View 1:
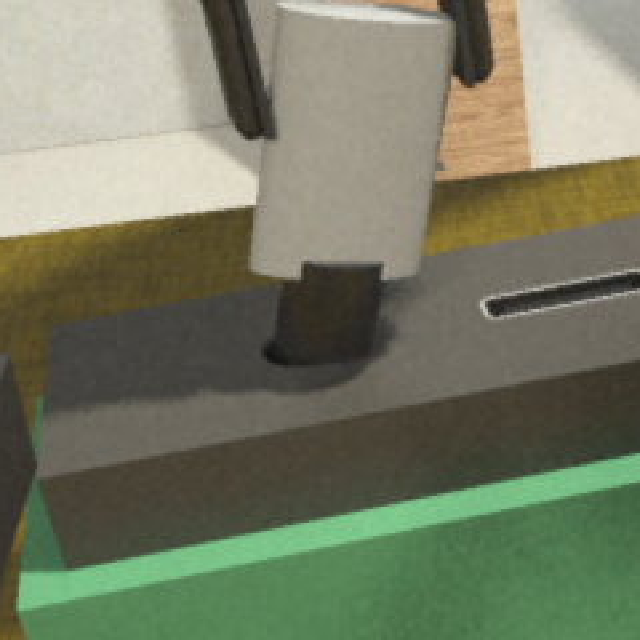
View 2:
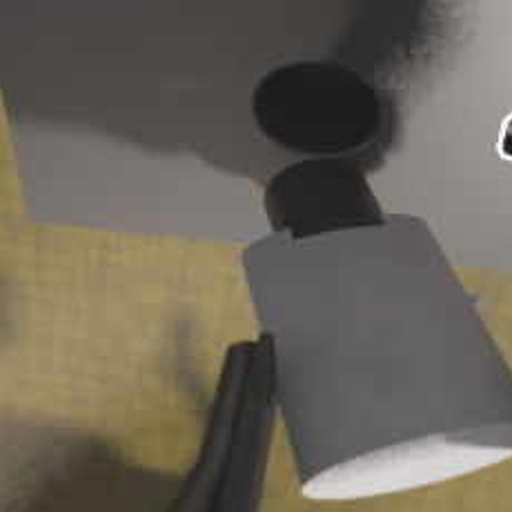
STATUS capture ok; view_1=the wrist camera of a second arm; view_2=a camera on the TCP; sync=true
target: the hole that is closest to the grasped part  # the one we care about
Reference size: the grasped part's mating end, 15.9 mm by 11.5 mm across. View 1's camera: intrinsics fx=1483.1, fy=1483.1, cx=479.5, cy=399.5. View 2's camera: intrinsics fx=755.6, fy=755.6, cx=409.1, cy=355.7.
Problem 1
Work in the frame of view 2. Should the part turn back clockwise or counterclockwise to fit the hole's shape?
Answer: clockwise
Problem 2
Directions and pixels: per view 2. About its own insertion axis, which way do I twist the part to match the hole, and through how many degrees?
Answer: Clockwise, through 7 degrees.
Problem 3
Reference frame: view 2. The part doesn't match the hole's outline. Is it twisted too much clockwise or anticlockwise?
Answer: anticlockwise
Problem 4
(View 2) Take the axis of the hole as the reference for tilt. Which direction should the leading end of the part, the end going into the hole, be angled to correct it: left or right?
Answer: right
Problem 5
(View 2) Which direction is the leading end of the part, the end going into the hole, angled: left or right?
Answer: left
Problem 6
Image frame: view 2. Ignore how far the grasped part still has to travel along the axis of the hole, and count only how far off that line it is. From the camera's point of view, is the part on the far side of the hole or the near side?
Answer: The far side
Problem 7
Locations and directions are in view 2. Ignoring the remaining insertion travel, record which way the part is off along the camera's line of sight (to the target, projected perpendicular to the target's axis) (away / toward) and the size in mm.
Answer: Away, 10 mm
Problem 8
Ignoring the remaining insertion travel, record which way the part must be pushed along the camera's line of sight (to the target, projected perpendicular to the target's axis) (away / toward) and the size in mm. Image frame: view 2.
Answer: Toward, 10 mm
